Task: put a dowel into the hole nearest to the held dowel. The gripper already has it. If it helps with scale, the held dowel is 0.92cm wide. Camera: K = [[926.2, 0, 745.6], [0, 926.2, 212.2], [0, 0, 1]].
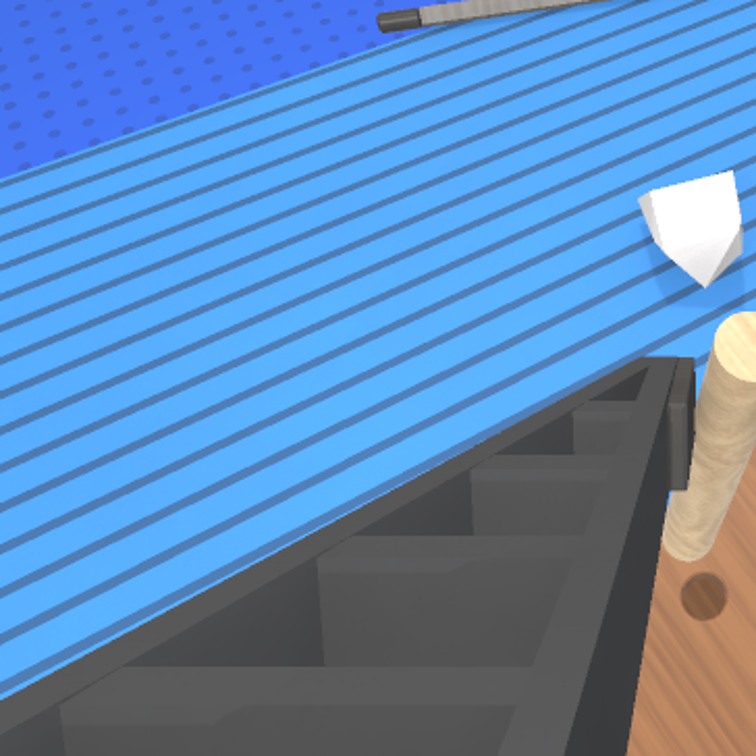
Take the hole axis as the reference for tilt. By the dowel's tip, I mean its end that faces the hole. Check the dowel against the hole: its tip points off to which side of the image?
Left

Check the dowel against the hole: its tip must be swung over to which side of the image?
Right

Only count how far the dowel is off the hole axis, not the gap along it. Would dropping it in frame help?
No

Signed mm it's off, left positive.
3.2 mm
